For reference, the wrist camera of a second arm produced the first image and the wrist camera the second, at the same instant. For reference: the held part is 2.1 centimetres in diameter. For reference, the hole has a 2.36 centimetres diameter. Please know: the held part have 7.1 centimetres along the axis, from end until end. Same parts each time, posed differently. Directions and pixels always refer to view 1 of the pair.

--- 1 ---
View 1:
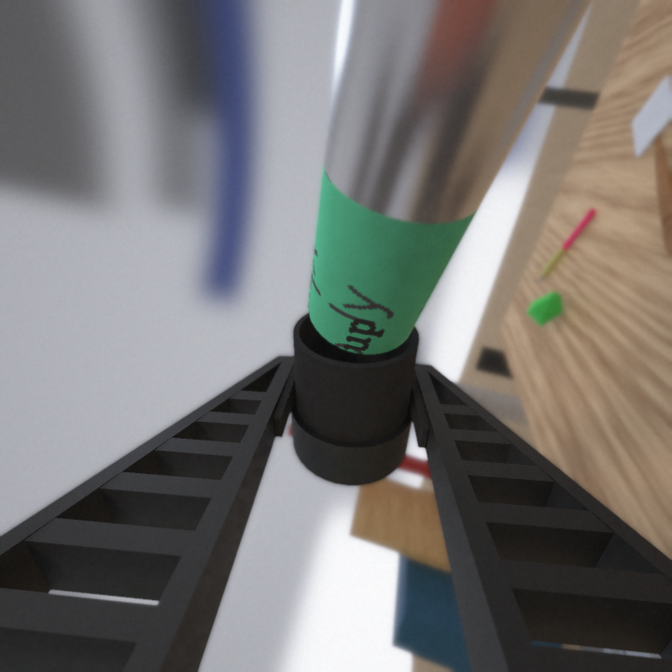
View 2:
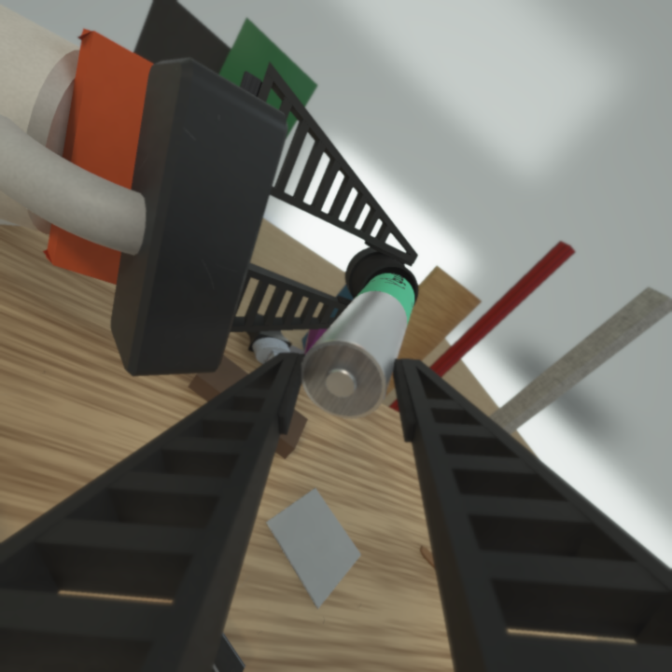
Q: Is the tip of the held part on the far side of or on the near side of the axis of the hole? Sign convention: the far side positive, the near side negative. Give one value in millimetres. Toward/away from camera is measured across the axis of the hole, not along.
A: -1.6

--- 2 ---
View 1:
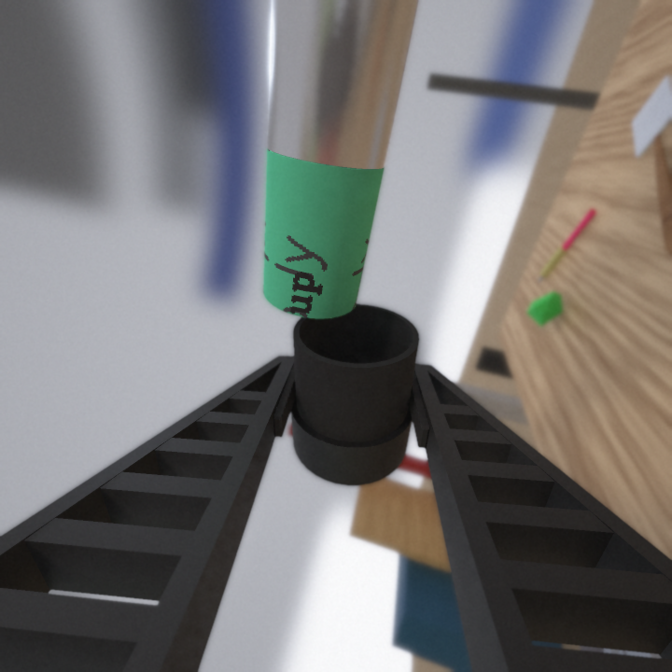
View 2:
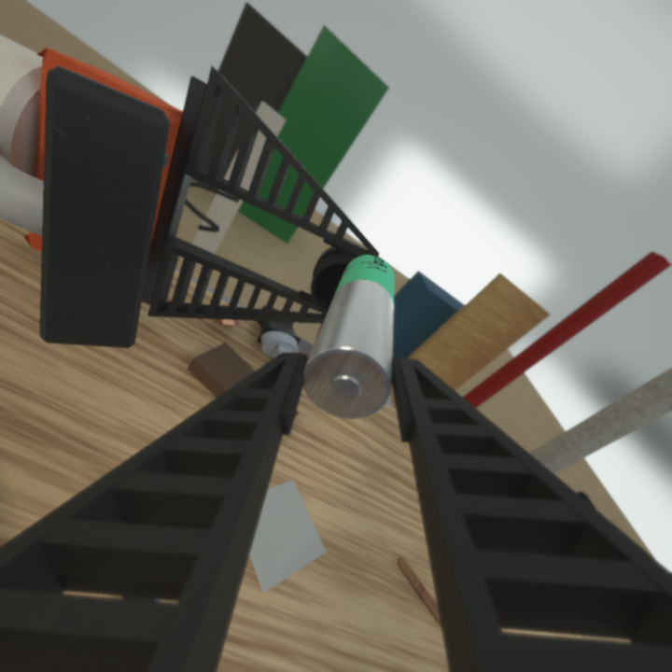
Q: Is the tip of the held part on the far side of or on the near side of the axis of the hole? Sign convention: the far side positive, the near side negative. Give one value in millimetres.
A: 8.6

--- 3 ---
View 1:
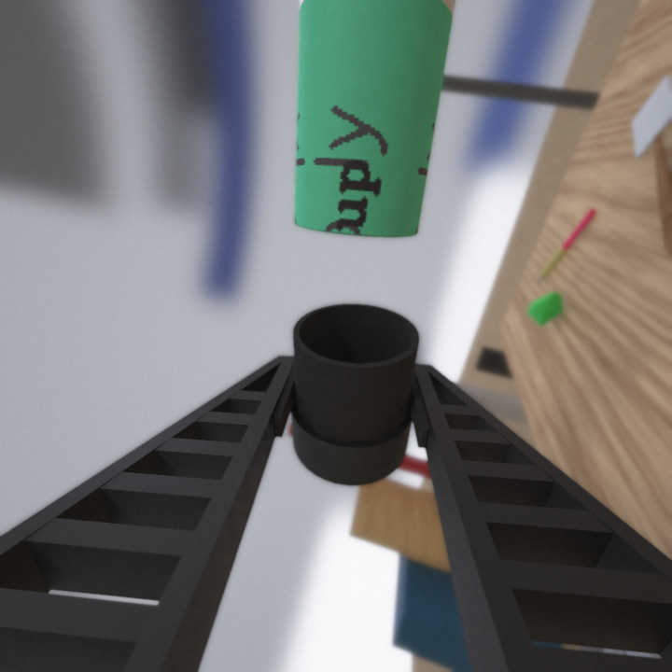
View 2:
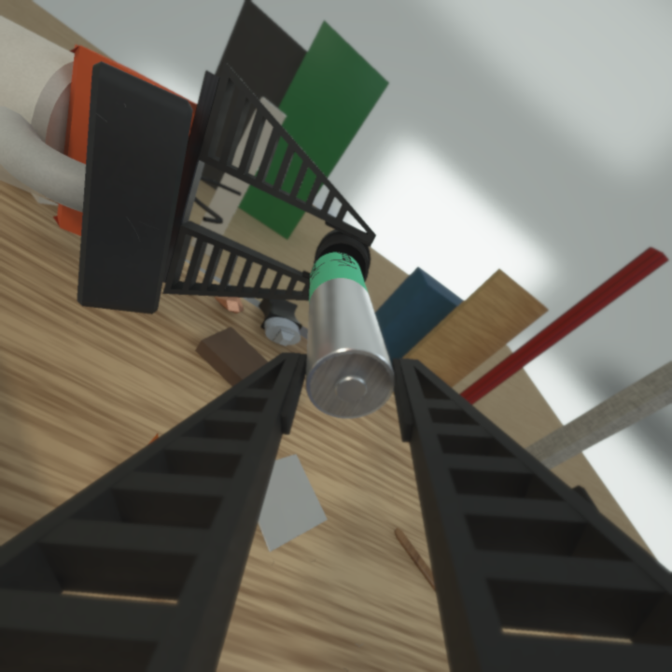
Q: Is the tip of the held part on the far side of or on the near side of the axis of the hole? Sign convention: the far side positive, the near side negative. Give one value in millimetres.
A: -1.7

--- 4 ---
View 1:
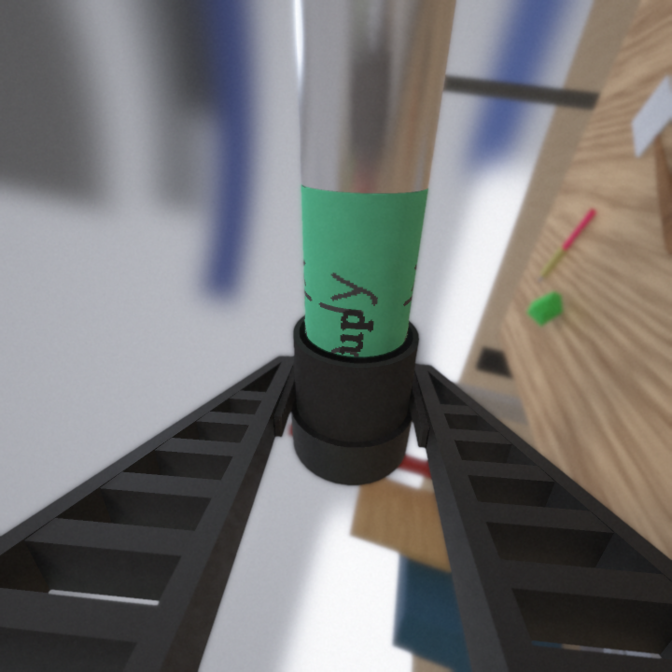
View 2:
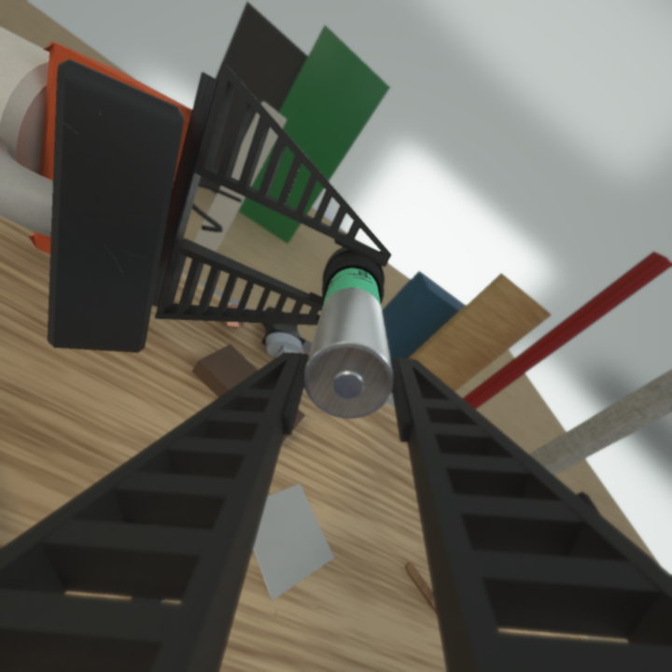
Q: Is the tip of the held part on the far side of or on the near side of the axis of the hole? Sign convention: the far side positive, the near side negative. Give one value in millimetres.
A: 0.0

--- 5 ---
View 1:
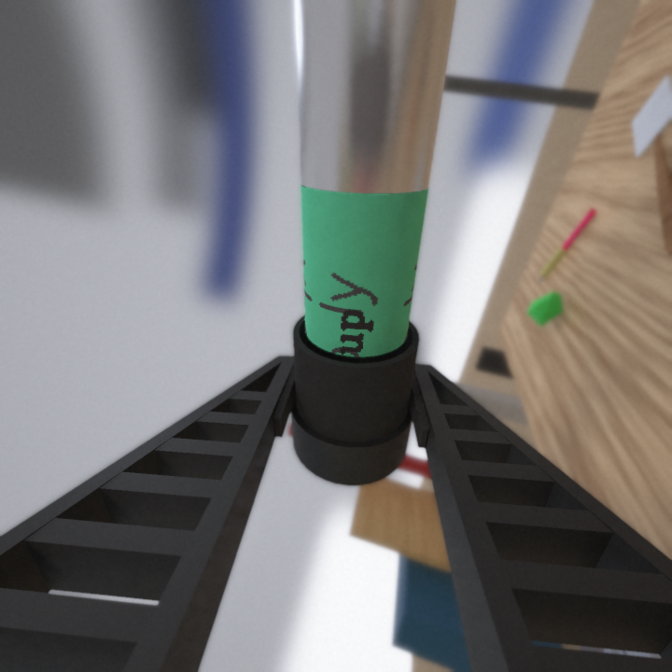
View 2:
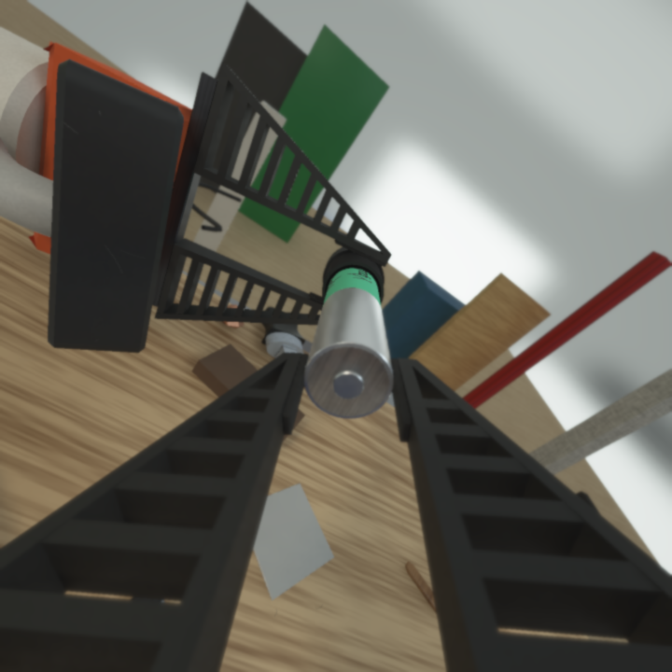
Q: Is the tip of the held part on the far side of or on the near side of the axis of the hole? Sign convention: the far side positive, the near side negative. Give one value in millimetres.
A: 0.0

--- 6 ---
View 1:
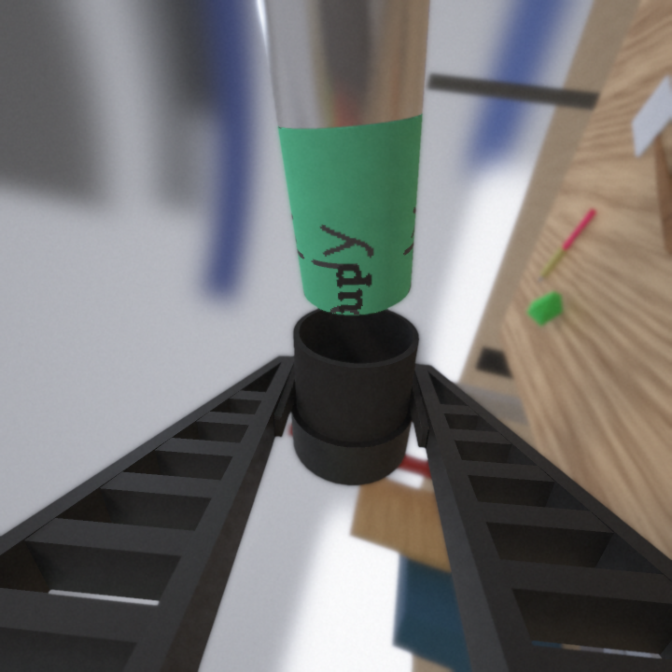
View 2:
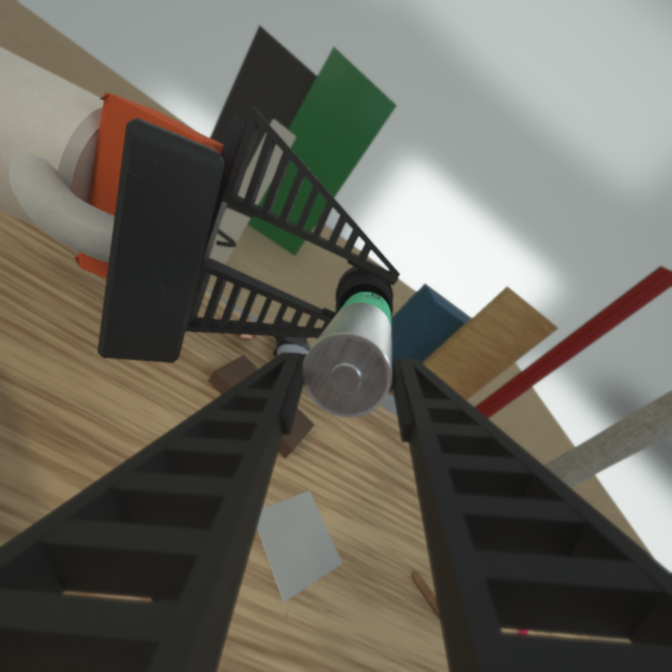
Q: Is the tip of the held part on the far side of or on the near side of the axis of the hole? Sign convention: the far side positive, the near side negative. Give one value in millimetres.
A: 0.8
